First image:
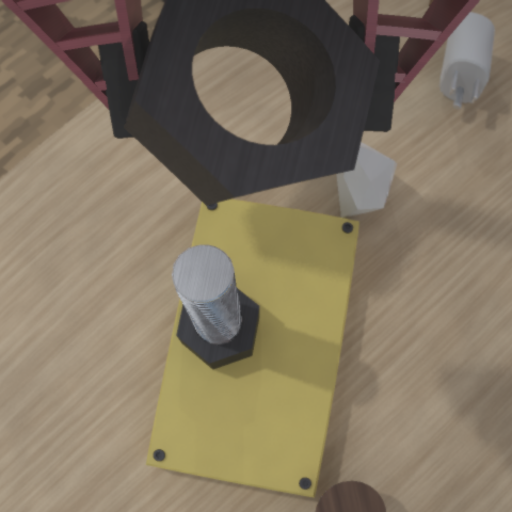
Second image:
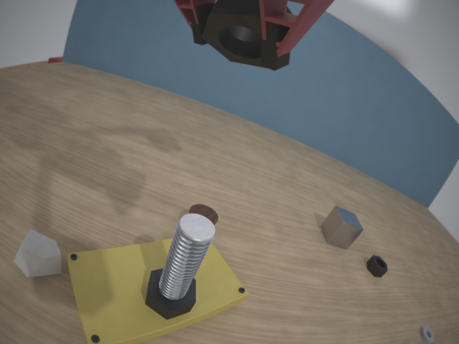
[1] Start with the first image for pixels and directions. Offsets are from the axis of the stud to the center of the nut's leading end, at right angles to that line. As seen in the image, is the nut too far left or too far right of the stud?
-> Too far right
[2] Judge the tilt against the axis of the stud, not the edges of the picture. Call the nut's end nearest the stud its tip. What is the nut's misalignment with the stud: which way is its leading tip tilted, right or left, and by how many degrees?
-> Left, 14 degrees
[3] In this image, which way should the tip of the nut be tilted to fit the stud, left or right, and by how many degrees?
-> Right, 14 degrees
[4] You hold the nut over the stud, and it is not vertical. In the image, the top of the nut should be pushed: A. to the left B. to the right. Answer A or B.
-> A
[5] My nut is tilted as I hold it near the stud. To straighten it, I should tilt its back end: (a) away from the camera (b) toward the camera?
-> a
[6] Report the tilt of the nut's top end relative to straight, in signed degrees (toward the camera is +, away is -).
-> +26°
